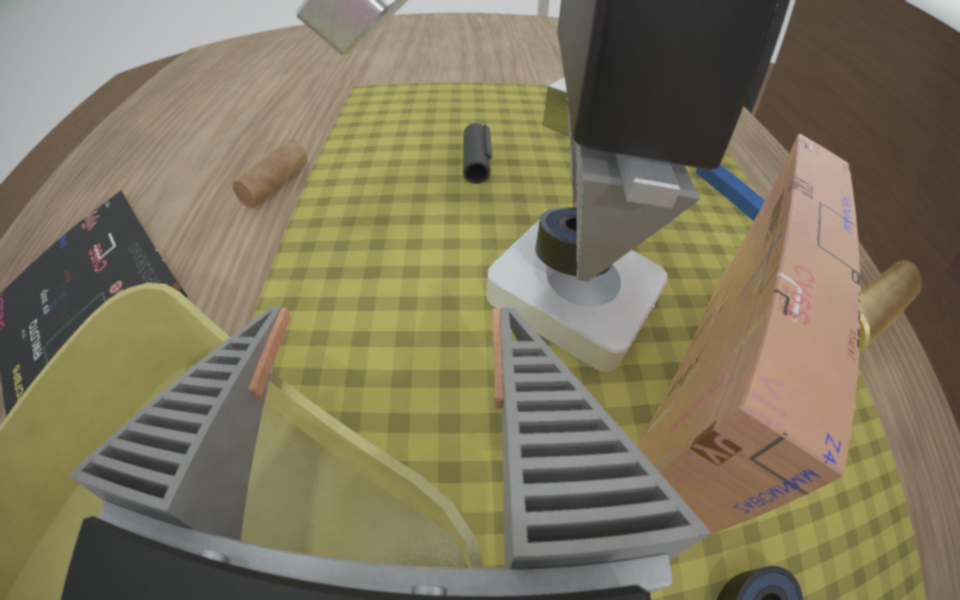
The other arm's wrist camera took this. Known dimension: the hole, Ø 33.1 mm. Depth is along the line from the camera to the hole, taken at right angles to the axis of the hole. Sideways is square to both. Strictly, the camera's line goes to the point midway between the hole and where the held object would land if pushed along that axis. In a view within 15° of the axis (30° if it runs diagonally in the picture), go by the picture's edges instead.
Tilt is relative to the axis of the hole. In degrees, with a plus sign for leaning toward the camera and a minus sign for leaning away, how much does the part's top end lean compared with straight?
-12.7°

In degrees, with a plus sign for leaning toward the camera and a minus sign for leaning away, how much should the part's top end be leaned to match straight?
+12.7°

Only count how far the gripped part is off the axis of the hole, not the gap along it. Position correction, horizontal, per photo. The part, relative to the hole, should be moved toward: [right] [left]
Right

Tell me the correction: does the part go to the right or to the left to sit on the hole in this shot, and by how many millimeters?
To the right, 6.5 millimeters

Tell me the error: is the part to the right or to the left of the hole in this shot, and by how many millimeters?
To the left, 6.5 millimeters
